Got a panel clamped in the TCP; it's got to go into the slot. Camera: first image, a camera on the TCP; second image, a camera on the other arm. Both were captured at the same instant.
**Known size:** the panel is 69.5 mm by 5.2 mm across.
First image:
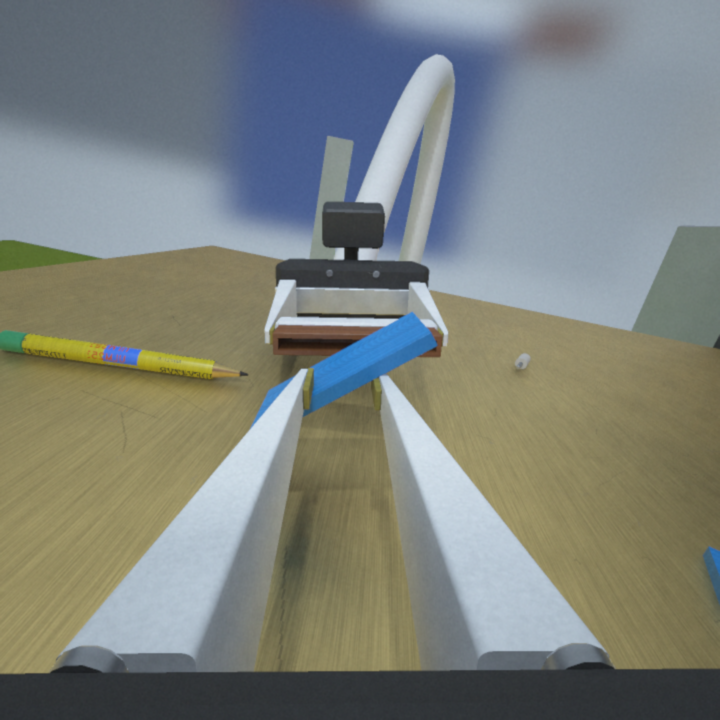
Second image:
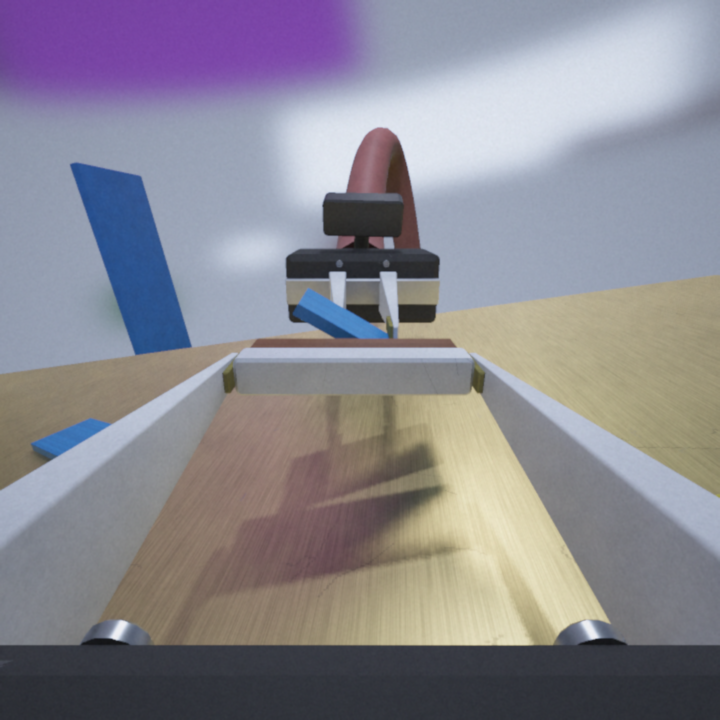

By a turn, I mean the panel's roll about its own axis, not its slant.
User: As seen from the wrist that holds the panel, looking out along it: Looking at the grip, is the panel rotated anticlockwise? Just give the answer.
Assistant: Yes
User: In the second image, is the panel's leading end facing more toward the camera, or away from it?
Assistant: Toward
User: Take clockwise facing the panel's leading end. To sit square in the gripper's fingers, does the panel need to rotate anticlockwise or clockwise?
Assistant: Anticlockwise
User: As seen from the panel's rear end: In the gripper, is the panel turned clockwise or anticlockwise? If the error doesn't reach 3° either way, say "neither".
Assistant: Anticlockwise
